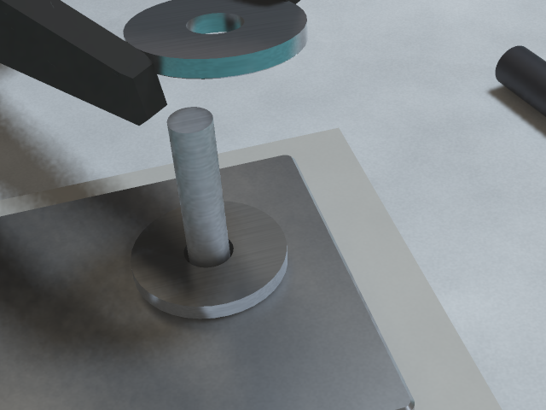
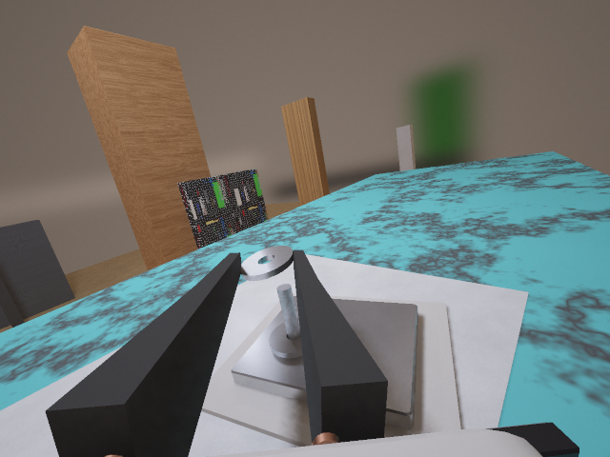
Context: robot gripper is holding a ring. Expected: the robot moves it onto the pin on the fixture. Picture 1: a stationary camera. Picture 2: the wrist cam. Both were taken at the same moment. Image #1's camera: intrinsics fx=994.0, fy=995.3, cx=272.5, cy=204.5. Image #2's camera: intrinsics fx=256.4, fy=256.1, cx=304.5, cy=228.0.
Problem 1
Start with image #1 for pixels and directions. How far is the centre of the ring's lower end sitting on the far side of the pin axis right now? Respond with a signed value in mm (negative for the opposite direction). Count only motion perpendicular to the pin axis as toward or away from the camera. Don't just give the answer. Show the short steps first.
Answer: Image #1: lower end at (217,42), pin at (190,119)
Image #2: lower end at (268,264), pin at (283,287)
Let g be the gap along the axis, d the offset away from image #1's camera, and s the offset to the right in image #1
s ≈ 7.4 mm
In image #1 it looks 14.2 mm out along the axis: 0.83 g + 0.56 d - 0.01 s = 14.2
In image #2 it looks 16.3 mm out along the axis: 0.9 g - 0.32 d + 0.3 s = 16.3
Solving: g = 16.2 mm, d = 1.5 mm
Answer: 1.5
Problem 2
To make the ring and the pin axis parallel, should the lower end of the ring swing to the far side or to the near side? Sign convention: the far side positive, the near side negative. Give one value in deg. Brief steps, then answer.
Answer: If it were straight, the ring would be seen about 60° from end-on
It's seen about 69° from end-on
Its tail end leans 69 - 60 = 9° to the far side, so its lower end points to the near side
Answer: 9
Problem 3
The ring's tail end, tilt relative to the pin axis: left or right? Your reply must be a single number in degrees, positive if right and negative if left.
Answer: 2
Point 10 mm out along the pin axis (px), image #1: (184,78)
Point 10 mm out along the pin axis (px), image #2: (280,273)
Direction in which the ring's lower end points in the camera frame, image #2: [0.28, 0.89, 0.35]
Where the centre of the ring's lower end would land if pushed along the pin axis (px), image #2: (273,287)
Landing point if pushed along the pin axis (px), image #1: (224,111)
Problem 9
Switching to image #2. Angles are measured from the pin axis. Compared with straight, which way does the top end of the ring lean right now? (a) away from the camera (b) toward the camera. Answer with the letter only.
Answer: b
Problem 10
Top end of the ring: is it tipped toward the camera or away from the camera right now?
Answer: toward
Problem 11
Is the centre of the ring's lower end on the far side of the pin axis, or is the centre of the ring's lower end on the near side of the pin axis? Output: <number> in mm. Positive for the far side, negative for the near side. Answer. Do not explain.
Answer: 4.0
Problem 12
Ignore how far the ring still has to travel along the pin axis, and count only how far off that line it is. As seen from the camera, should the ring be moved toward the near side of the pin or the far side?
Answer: near
